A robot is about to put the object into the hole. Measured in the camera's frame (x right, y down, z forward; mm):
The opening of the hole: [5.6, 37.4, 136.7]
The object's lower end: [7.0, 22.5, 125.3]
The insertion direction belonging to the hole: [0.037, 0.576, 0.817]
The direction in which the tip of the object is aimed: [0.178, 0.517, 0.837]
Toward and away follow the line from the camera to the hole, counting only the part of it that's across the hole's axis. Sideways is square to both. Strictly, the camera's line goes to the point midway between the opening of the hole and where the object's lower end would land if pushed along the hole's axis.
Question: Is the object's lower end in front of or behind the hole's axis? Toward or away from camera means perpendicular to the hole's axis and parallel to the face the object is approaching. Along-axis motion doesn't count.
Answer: behind
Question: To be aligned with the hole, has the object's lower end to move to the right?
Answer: no
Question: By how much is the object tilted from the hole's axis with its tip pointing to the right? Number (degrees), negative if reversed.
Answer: 8
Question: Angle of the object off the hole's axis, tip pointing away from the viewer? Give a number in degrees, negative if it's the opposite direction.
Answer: 4
